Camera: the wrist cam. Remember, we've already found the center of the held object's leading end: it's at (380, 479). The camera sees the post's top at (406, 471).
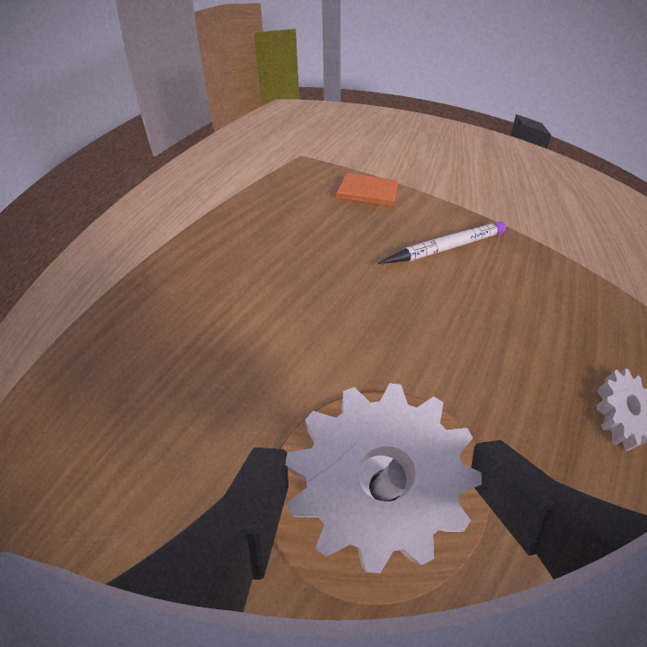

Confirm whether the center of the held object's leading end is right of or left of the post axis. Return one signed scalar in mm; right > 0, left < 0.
-7
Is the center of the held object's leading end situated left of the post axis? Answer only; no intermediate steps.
Yes
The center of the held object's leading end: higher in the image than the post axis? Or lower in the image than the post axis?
Lower
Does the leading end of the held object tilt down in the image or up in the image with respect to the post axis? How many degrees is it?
0 degrees
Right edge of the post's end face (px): (424, 469)
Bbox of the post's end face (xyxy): [387, 454, 423, 489]
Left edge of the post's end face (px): (387, 472)
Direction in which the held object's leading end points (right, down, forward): [0.02, 0.62, 0.78]
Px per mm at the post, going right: 4.1
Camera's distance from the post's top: 8.0 cm
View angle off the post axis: 16 degrees
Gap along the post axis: 3 mm
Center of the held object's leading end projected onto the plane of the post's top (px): (379, 481)
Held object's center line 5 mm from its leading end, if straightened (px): (384, 476)
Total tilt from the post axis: 0 degrees
